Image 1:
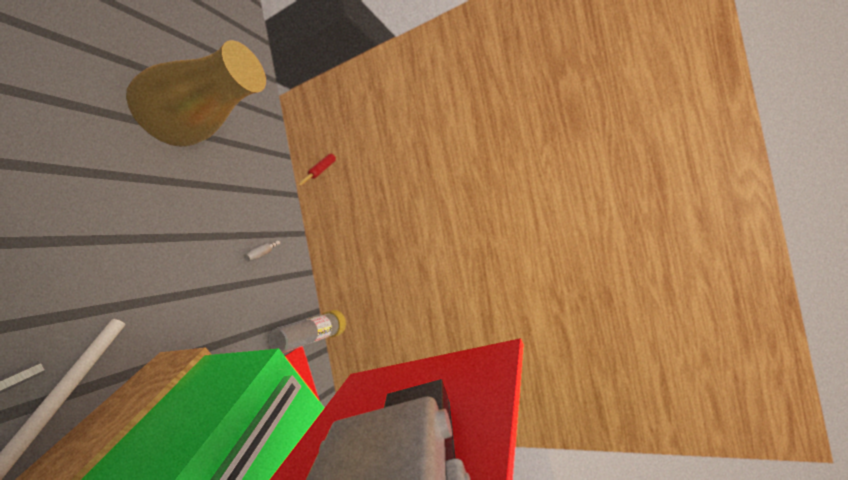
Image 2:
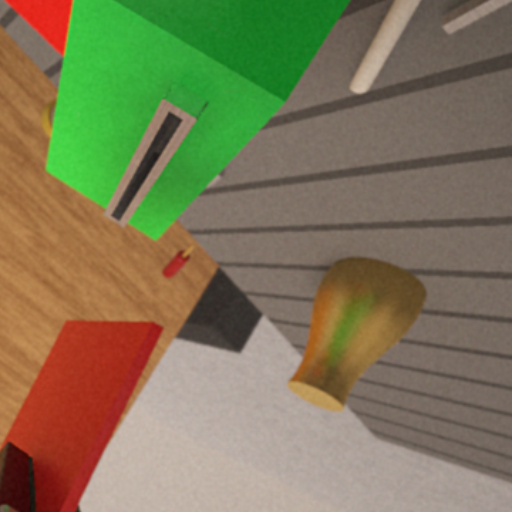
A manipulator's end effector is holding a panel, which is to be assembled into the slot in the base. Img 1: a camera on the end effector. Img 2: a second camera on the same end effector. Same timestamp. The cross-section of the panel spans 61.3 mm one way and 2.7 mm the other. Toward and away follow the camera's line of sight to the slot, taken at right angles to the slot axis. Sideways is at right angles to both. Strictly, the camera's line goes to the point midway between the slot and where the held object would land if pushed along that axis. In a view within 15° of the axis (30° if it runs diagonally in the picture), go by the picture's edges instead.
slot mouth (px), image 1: (250, 450)
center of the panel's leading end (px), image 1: (307, 435)
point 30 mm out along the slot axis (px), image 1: (306, 454)
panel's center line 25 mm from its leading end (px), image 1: (365, 428)
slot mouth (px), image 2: (138, 178)
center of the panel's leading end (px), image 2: (103, 322)
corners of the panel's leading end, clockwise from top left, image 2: (66, 319), (153, 321), (164, 327), (73, 323)
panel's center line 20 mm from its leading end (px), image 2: (68, 392)
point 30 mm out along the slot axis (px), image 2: (80, 264)
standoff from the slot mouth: 40 mm
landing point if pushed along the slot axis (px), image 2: (181, 204)
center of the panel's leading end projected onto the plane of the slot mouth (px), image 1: (229, 431)

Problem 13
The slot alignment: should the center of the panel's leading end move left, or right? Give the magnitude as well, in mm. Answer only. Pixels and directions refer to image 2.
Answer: 14 mm left

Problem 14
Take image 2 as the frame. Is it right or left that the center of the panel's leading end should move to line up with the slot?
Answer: left

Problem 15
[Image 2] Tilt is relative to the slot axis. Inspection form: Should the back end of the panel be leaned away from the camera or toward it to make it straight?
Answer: The back end should be leaned 4° toward the camera.

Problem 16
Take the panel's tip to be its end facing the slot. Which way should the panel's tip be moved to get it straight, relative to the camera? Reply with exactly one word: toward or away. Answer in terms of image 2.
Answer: away

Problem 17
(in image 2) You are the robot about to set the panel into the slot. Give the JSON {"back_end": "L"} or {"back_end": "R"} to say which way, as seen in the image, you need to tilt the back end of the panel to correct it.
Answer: {"back_end": "L"}

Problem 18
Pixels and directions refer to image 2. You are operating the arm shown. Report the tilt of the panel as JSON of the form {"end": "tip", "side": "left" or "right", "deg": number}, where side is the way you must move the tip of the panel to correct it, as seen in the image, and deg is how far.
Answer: {"end": "tip", "side": "right", "deg": 6}

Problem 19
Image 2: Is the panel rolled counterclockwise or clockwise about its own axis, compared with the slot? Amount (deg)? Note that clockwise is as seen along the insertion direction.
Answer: 13° clockwise
